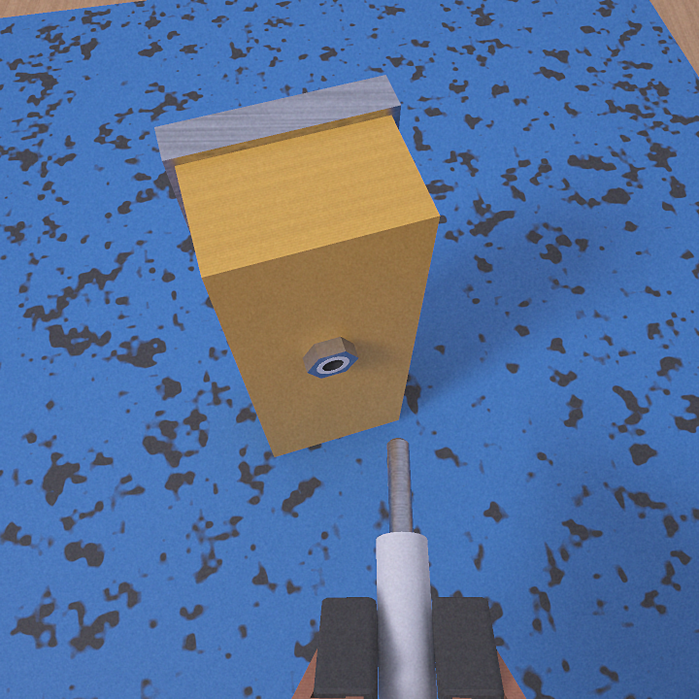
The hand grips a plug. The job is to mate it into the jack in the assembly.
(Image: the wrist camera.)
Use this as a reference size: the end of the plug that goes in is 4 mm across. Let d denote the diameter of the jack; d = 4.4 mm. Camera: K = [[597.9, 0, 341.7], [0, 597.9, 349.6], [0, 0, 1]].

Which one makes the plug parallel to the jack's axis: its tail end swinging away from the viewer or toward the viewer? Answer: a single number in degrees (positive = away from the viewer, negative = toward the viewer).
11.7
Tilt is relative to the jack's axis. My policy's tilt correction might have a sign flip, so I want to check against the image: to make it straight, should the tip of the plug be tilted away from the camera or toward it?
The tip should be tilted toward the camera.
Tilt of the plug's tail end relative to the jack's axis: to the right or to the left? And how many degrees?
Left, 16.4°
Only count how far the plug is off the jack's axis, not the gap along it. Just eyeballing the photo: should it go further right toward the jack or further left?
It should go further left.
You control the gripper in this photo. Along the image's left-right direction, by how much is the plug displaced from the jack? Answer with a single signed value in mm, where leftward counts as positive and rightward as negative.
-7 mm
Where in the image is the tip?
(397, 441)
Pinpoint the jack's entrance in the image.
(333, 365)
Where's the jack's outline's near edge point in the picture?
(331, 361)
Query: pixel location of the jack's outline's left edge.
(322, 369)
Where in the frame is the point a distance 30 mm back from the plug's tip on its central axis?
(404, 618)
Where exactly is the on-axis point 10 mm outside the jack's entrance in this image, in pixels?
(348, 411)
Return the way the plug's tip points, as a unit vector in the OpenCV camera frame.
[0.02, -0.82, 0.58]
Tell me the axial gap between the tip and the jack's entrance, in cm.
1.9 cm
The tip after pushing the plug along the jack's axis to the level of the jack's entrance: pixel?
(366, 353)
